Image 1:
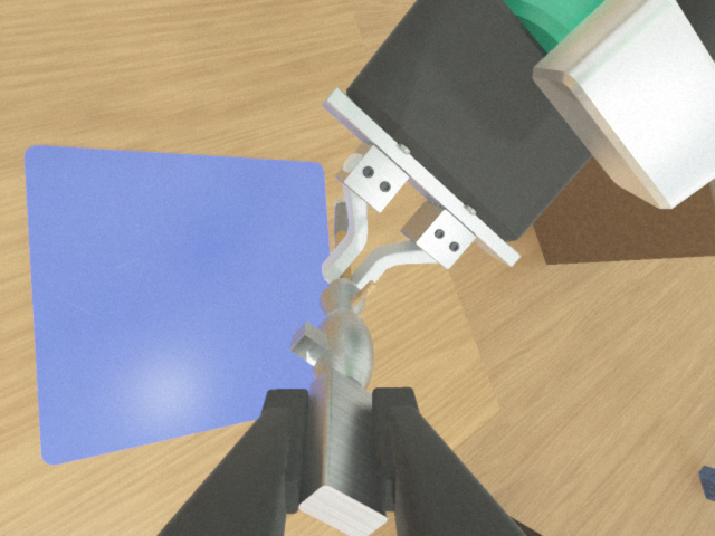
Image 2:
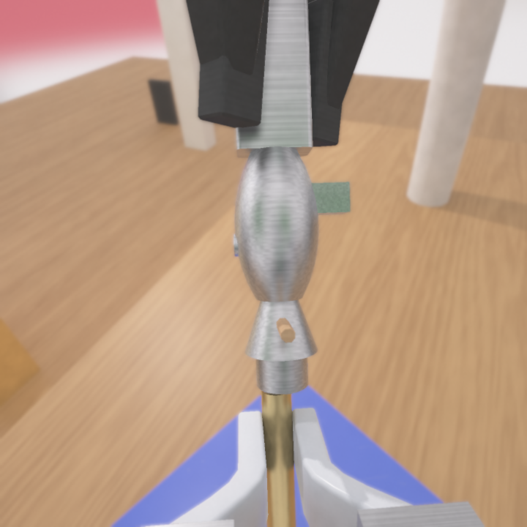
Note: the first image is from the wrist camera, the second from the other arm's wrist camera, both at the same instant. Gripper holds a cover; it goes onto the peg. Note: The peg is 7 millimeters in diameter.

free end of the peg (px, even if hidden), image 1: (342, 294)
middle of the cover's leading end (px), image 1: (342, 291)
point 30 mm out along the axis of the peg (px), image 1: (343, 343)
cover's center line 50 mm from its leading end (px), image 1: (342, 386)
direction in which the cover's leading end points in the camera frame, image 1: [-0.03, -0.44, 0.90]
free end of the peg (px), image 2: (276, 389)
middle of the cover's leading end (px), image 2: (282, 384)
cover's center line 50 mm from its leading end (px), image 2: (274, 161)
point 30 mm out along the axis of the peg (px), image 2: (271, 259)
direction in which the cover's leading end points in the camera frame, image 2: [0.04, 1.00, 0.05]
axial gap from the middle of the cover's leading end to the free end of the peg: 1 mm
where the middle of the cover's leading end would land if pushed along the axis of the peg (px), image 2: (282, 391)
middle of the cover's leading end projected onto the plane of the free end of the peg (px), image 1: (342, 289)
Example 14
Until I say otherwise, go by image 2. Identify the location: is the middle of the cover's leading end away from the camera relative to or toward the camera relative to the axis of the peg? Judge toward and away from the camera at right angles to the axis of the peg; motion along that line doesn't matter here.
toward
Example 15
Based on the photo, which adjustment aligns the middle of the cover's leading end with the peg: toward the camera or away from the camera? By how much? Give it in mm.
away, 1 mm
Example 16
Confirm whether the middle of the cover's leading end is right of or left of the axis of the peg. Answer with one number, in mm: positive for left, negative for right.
-2
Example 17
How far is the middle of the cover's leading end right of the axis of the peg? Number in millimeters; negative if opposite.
2
